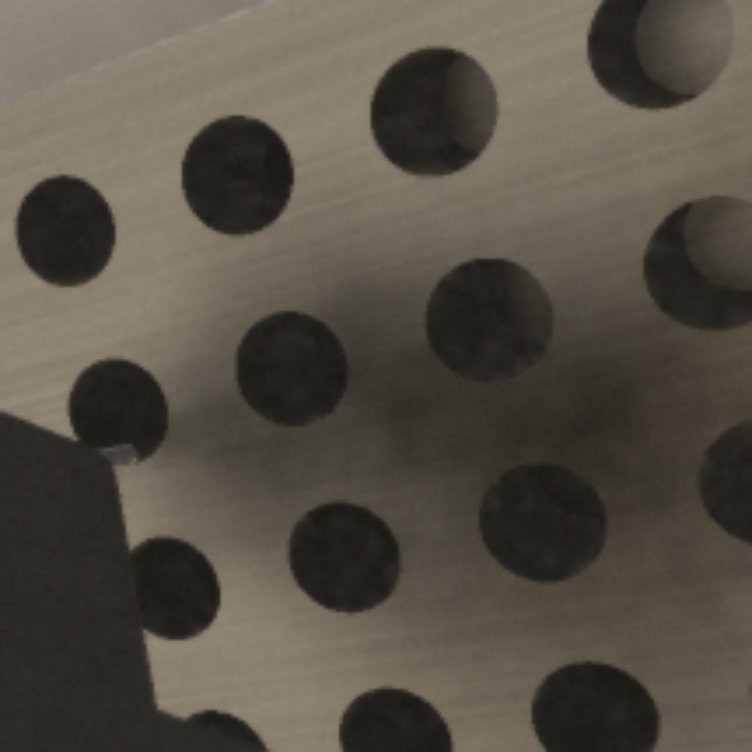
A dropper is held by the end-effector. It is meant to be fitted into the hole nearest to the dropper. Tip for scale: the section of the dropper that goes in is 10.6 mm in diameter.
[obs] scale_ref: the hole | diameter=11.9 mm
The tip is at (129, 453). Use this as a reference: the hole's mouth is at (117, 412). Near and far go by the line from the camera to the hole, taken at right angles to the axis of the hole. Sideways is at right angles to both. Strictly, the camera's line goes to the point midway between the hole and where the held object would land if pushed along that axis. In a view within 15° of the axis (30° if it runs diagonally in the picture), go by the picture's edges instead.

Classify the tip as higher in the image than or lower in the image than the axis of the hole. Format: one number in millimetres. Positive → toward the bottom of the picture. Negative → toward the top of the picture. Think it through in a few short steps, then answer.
Tip at (129, 453), hole at (117, 412)
Gap along the axis ≈ 1.5 mm
Pushed straight in, it lands at (135, 450)
Its miss has a component of 41.8 px toward the bottom of the picture
Scale that way ≈ 9.26 px/mm
Offset = 41.8 / 9.26 = 4.5 mm
Answer: 4.5
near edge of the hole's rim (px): (161, 389)
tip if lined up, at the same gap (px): (111, 415)
